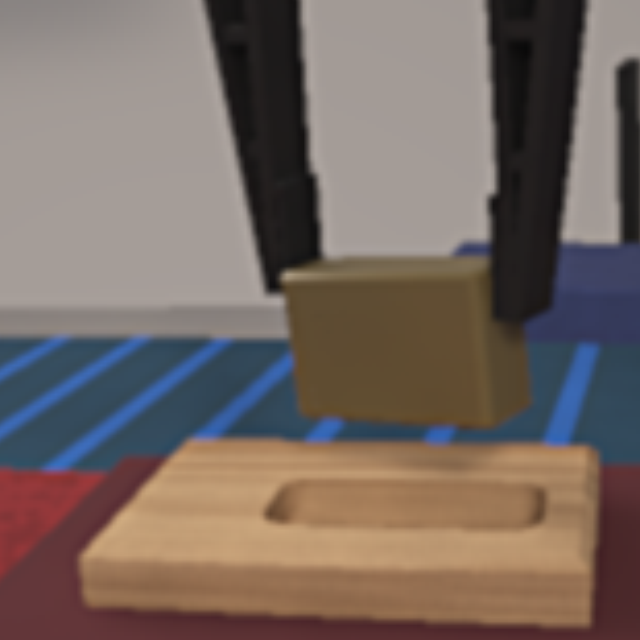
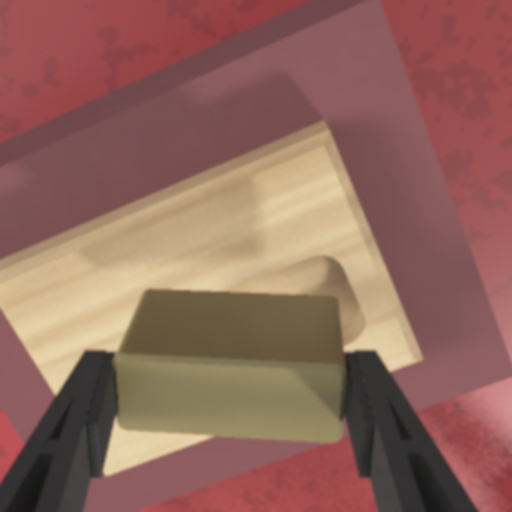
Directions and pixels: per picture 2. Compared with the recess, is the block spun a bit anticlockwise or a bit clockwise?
clockwise
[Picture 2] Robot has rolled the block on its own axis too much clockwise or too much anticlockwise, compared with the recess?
clockwise
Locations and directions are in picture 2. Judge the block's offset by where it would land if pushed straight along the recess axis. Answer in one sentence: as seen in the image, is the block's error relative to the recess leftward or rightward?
Its error is leftward.
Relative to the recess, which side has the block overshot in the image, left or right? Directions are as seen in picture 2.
Left
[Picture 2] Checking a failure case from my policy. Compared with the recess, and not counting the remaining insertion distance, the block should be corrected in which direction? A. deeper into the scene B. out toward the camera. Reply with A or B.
A
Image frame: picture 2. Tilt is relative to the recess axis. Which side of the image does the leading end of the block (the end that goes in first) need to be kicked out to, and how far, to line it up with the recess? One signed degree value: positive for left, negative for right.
4°
